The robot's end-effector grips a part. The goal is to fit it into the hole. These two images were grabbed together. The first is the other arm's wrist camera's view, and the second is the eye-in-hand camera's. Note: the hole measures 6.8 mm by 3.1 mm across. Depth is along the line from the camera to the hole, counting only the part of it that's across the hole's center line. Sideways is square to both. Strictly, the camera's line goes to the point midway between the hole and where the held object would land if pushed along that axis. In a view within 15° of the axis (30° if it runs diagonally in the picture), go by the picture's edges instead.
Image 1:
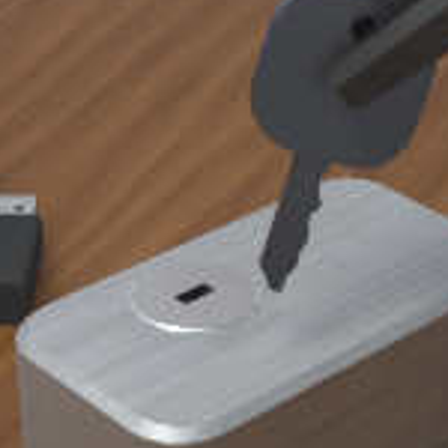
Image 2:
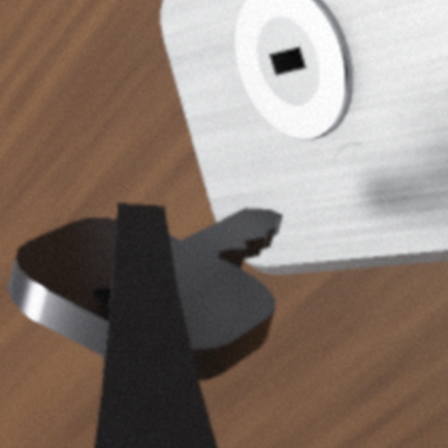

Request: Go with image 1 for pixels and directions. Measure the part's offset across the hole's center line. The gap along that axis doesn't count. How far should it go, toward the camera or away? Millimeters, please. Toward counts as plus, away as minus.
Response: -14.0 mm
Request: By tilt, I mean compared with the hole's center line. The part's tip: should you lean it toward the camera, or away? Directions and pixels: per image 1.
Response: away
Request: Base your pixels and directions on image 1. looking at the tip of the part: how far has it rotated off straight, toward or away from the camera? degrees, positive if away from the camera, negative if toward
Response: -17°
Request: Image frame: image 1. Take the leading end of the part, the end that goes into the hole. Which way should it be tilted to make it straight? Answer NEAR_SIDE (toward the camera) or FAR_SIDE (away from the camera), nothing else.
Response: FAR_SIDE
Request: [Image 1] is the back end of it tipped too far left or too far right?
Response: right
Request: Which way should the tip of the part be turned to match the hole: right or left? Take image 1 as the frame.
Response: Right
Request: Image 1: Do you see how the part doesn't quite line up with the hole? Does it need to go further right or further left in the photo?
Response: It needs to go further left.
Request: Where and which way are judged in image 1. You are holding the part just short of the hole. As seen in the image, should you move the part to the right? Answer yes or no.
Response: No
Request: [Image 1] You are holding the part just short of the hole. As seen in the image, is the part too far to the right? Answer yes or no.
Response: Yes
